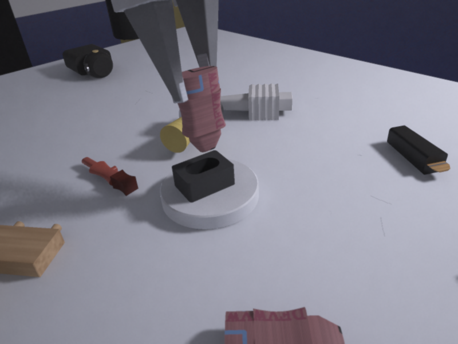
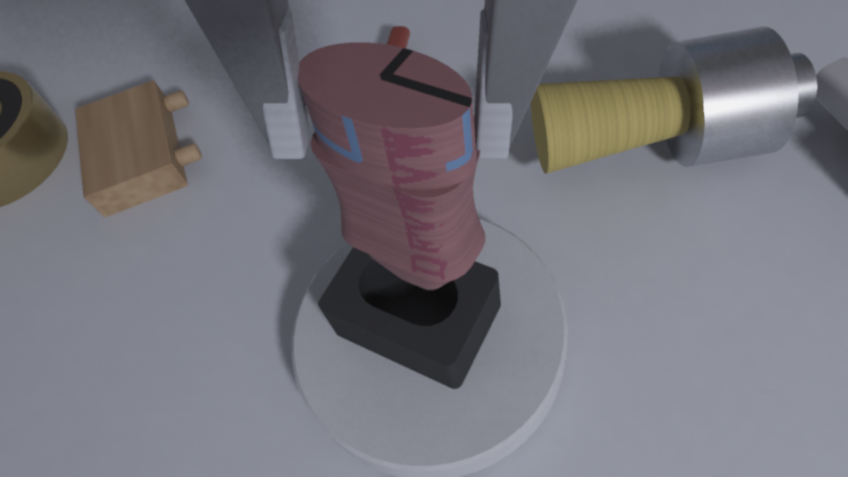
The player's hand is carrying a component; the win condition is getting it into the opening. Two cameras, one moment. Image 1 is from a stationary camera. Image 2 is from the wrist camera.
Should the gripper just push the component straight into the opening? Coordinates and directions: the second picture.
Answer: Not yet. Tilt the component's top 3 deg to the left and 4 deg toward the viewer, pivoting on its leading end. Turn it 2 deg anticlockwise, as seen from its top. Move the component 3.6 mm to the left and 3.4 mm away from the viewer. Then guide it straight in.

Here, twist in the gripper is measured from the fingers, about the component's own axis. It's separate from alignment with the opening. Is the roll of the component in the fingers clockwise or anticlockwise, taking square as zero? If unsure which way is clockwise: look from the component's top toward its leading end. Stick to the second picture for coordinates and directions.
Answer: clockwise
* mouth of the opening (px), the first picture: [202, 165]
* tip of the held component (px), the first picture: [207, 148]
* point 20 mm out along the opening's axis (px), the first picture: [199, 138]
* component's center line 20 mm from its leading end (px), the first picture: [202, 120]
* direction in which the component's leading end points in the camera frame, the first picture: [0.12, 0.85, 0.50]
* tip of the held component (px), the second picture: [420, 273]
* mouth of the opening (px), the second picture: [407, 288]
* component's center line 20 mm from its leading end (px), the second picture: [407, 212]
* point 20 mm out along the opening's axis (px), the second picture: [391, 242]
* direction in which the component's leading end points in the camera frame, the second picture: [0.11, 0.60, 0.80]
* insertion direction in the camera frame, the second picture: [0.13, 0.52, 0.84]
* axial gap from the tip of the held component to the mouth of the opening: 10.9 mm
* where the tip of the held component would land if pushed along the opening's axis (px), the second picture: [427, 296]
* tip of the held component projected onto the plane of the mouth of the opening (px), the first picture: [208, 163]

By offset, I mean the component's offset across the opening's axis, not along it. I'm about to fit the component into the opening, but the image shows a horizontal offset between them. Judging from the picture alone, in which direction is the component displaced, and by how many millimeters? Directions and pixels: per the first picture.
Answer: Right, 4.4 mm.

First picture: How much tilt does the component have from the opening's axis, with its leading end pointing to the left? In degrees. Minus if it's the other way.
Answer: -3

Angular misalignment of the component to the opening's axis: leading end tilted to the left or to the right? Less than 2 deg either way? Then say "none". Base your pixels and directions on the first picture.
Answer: right
